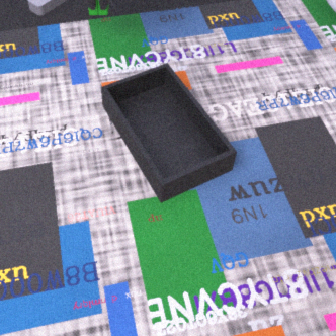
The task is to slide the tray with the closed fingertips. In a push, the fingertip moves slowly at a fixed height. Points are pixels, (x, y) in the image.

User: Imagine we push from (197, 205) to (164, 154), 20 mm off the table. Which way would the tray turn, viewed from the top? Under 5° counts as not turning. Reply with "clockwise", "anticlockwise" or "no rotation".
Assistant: clockwise
